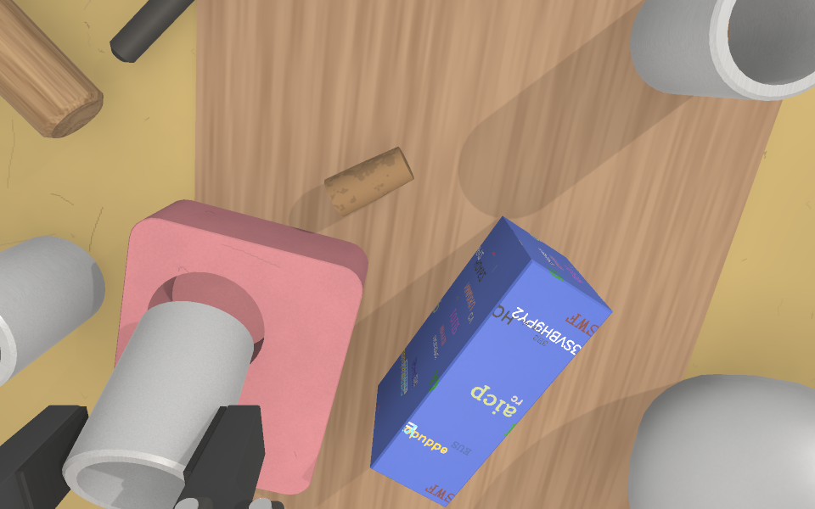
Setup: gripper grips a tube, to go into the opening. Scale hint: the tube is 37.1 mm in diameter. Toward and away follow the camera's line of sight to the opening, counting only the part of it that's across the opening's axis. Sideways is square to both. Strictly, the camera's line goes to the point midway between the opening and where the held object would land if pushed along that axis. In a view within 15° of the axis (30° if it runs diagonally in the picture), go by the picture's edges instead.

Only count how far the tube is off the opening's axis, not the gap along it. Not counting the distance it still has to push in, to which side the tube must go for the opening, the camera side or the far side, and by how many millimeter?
To the camera side, 1 mm.

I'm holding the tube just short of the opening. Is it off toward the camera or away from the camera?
It's off away from the camera.

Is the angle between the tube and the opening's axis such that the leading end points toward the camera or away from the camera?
toward

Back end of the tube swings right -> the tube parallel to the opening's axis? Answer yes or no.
no
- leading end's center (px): (197, 339)
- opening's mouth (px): (205, 326)
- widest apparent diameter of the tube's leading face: 117 px
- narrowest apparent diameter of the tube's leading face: 68 px
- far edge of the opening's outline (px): (174, 365)
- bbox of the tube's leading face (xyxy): [139, 301, 253, 372]
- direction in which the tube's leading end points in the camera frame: [0.01, -0.65, 0.76]
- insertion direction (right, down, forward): [0.00, -0.32, 0.95]
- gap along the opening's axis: 7 mm
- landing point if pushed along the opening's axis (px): (205, 329)
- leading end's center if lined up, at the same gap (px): (197, 336)
